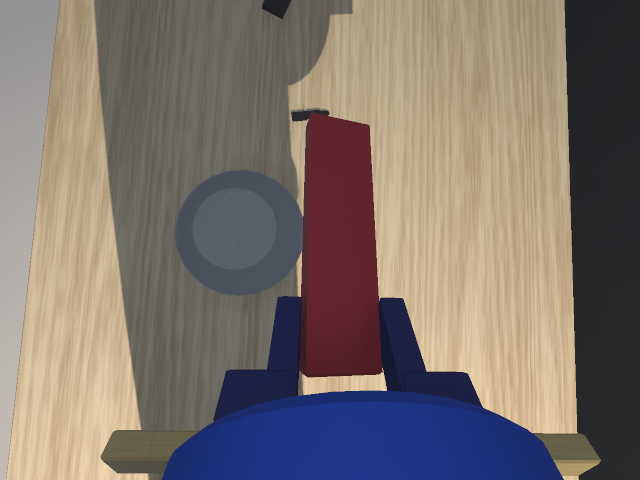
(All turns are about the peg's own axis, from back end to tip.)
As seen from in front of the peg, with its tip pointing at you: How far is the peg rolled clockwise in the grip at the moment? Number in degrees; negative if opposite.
-15
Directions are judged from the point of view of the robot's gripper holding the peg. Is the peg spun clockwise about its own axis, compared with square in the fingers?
Yes
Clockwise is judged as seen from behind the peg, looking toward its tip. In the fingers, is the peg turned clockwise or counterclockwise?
Clockwise
